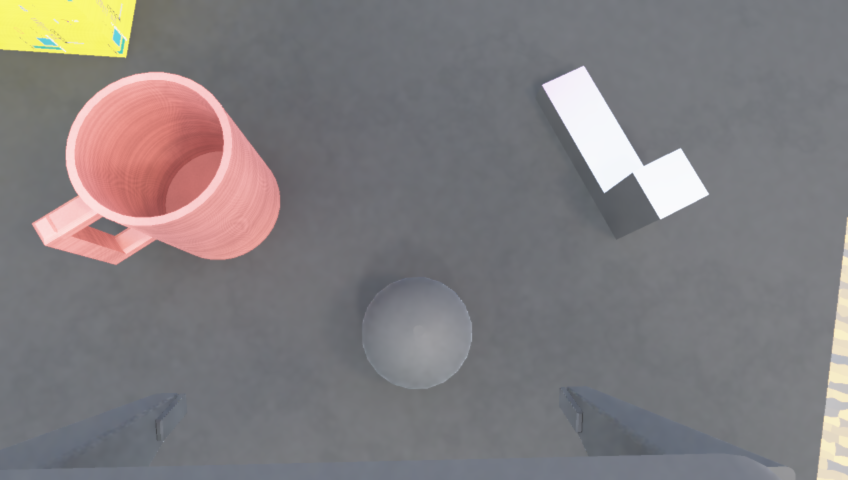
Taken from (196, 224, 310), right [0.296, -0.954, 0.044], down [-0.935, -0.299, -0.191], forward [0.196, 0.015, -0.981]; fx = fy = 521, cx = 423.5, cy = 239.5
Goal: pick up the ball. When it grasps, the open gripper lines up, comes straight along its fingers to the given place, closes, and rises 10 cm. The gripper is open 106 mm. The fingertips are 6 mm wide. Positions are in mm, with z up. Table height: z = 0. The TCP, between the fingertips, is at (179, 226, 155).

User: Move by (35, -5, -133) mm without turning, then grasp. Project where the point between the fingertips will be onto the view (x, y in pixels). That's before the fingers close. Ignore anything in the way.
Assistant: (414, 312)

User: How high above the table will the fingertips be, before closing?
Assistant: 21 mm

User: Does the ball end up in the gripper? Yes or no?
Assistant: Yes
